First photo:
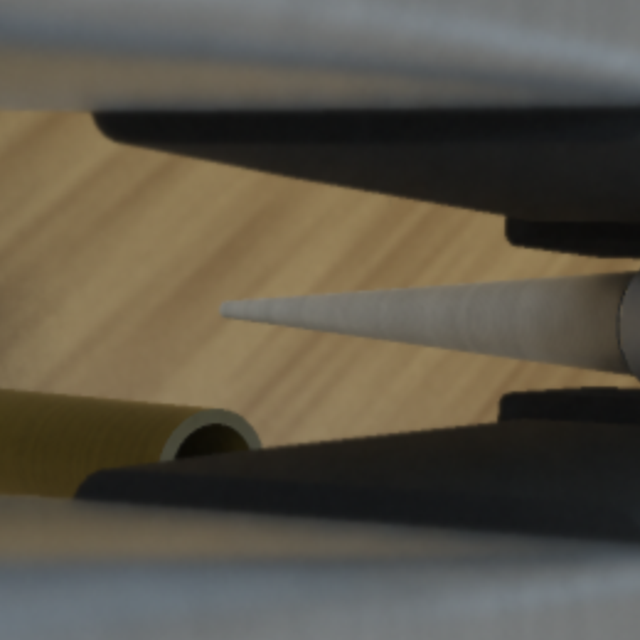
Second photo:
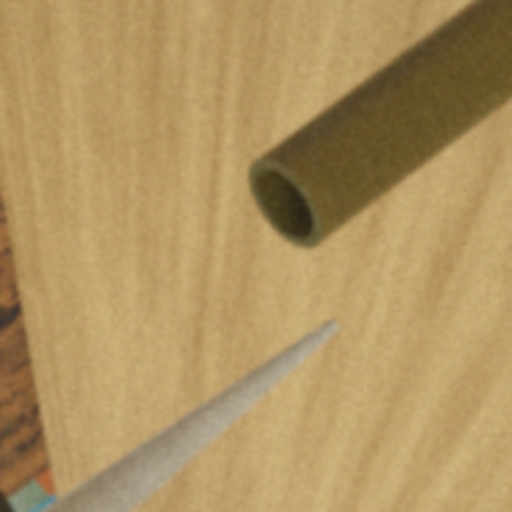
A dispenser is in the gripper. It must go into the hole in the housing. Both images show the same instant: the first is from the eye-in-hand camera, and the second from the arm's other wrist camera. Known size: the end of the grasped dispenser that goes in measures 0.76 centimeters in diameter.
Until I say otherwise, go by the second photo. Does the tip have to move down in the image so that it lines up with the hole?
no

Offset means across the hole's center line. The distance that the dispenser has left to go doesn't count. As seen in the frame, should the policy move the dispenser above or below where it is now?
Above

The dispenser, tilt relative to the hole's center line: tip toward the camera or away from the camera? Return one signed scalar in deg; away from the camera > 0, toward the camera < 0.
0

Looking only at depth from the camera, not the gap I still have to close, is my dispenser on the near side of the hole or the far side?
It's on the far side.
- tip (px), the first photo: (226, 309)
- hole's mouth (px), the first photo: (212, 473)
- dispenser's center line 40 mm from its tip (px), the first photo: (573, 321)
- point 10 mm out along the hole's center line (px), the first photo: (286, 483)
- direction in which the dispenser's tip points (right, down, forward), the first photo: [-0.80, -0.01, 0.60]
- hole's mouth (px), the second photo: (284, 204)
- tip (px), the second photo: (334, 324)
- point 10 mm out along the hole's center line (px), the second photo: (212, 257)
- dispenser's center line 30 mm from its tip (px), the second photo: (123, 485)
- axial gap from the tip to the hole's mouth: 2 mm
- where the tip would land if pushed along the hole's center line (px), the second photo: (345, 316)
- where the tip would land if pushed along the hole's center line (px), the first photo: (215, 309)
